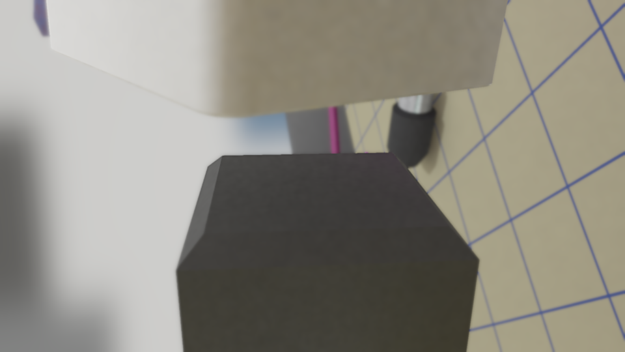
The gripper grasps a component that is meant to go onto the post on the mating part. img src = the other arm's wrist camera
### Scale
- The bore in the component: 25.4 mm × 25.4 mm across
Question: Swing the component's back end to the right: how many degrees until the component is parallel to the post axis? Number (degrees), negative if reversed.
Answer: -3
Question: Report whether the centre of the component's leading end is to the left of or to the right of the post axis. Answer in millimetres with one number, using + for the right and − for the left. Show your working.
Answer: Leading end at (270, 67), post at (316, 184)
Gap along the axis ≈ 10.1 mm
Pushed straight on, it lands at (271, 161)
Its miss has a component of 45.0 px to the left
Scale that way ≈ 9.72 px/mm
Offset = 45.0 / 9.72 = 4.6 mm
So: -4.6
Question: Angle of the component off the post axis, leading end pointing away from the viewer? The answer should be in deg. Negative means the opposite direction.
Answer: 0
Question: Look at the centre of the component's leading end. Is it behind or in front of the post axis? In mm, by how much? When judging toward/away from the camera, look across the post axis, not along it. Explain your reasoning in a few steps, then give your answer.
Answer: Leading end at (270, 67), post at (316, 184)
Gap along the axis ≈ 10.1 mm
Pushed straight on, it lands at (271, 161)
Its miss has a component of 23.6 px away from the viewer
Scale that way ≈ 3.34 px/mm
Offset = 23.6 / 3.34 = 7.1 mm
So: behind, 7.1 mm
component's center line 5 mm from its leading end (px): (272, 16)
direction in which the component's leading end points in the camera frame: [-0.07, 0.94, 0.34]
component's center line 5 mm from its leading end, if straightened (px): (269, 16)
